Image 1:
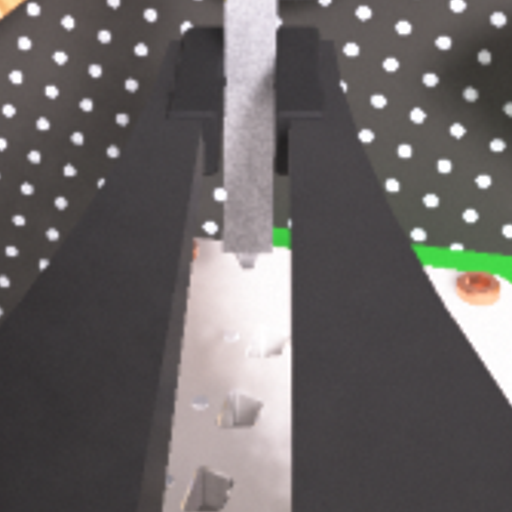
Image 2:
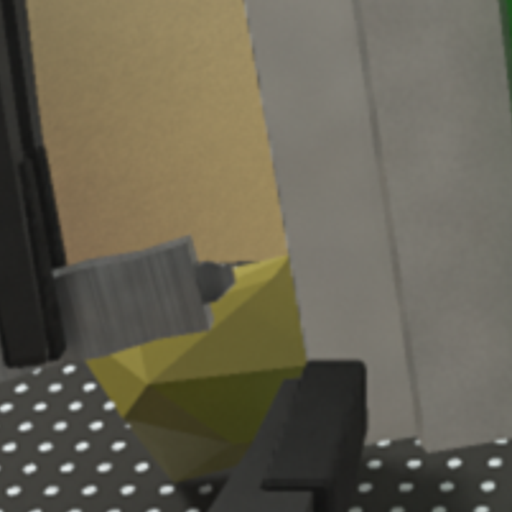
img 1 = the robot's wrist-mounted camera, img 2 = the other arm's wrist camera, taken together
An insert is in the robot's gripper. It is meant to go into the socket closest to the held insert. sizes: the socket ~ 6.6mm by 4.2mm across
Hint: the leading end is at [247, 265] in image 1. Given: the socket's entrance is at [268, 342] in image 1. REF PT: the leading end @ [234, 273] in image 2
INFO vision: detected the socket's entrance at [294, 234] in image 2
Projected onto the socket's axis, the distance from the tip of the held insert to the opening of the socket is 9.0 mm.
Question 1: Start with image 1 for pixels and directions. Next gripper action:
Tilt the insert's rear end 5° toward the camera, pivoting on its leading end. Roll it 13° clockwise, as seen from its rear end. Move the insert 2.7 mm right and 3.6 mm toward the camera. Then guide it straight in.
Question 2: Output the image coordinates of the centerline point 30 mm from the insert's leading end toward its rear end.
[251, 45]
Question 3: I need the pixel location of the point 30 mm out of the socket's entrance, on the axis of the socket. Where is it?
[268, 130]
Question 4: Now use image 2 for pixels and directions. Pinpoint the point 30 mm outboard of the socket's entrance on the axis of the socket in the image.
[79, 268]
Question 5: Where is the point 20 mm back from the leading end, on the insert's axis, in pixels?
[92, 308]
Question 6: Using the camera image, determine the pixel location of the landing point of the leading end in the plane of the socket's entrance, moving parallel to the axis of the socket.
[298, 263]
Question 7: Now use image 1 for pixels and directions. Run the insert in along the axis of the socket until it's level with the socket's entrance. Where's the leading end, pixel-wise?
[248, 326]
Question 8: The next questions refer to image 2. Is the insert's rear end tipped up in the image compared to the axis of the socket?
No
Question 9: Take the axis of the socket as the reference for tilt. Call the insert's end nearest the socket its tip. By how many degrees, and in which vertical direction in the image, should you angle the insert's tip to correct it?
5° down
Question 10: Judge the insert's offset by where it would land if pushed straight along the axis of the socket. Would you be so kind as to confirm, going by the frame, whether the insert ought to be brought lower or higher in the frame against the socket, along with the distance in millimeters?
Higher, 4.0 mm
